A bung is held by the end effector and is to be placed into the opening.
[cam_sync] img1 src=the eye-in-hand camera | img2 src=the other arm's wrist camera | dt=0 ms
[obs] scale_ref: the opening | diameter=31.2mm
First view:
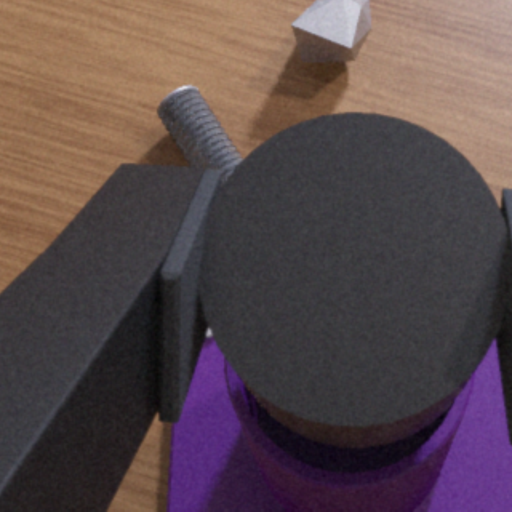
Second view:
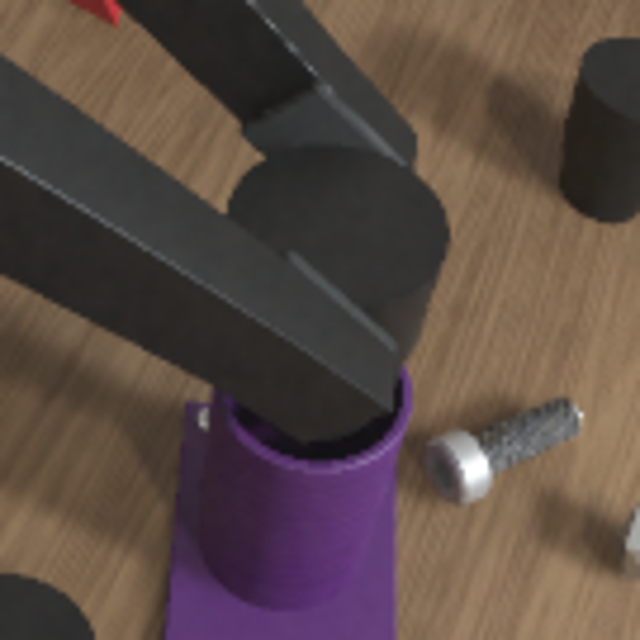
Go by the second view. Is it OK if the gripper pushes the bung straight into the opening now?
No. Shift the bung 1.1 mm further from the camera. Then push it straight in.

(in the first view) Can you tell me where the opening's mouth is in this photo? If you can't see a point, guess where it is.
(350,347)

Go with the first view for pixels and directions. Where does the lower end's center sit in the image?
(358,345)

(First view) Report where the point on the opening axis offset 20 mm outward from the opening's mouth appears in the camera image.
(349,305)

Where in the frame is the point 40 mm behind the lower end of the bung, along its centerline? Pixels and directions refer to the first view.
(354,257)

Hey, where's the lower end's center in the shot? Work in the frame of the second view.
(313,383)

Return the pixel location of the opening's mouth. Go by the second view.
(313,384)

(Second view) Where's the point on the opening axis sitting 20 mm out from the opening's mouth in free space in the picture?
(328,311)

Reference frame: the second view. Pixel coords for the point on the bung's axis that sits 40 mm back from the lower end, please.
(338,221)

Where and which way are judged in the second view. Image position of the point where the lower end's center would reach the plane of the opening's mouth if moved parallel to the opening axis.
(312,389)

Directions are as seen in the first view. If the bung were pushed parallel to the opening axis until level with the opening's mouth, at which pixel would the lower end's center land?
(358,348)

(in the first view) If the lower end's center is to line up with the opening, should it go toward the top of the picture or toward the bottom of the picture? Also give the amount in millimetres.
up, 0.1 mm
